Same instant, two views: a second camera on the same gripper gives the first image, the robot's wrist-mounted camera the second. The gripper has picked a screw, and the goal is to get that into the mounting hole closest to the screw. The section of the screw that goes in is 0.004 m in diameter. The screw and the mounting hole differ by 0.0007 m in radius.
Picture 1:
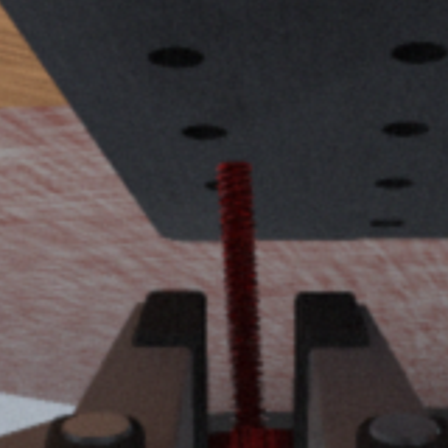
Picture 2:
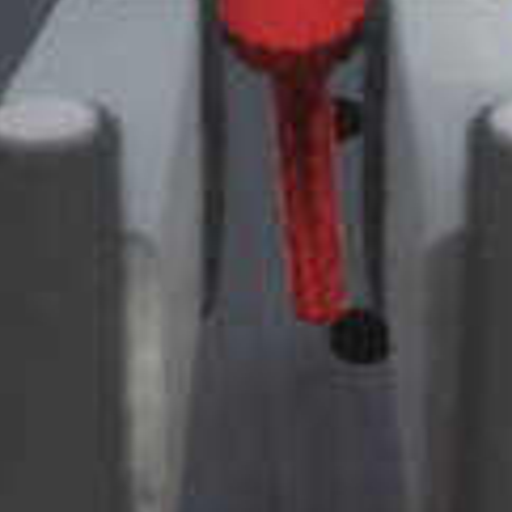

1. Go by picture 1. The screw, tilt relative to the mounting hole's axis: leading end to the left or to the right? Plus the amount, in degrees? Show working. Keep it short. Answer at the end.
Leading end at (234, 165)
30 mm back along its center line: (250, 441)
If it were straight, that would be at (232, 441)
The difference has a component of 17.5 px to the right
At about 9.52 px/mm, that's 17.5 / 9.52 = 1.8 mm
Its tail end leans asin(1.8 / 30) = 3° that way, so its leading end points to the left
Final answer: left, 3°
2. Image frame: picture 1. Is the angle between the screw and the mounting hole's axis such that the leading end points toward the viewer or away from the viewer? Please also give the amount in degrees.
0°
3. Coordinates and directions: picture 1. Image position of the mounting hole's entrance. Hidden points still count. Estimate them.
(204, 132)
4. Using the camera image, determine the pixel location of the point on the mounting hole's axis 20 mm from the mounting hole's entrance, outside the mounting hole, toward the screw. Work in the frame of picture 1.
(201, 311)
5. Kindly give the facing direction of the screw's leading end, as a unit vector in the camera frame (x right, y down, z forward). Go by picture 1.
[-0.06, -0.99, 0.16]
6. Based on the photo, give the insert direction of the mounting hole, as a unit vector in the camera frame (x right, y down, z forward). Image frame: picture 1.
[0.00, -0.99, 0.16]
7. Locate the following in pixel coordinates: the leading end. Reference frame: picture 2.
(318, 305)
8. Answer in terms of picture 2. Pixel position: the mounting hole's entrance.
(362, 336)
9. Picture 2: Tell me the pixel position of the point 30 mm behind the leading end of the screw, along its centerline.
(294, 13)
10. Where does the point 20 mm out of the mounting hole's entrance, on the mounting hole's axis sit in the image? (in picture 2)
(370, 160)
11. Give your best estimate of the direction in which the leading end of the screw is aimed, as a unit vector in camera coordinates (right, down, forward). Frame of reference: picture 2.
[0.06, 0.75, 0.65]
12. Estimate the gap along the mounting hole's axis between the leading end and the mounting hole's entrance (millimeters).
3.8 mm
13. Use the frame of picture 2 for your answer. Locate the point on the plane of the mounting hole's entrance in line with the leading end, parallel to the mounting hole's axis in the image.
(317, 336)
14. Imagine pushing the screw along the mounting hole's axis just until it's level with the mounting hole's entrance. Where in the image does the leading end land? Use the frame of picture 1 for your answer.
(234, 132)
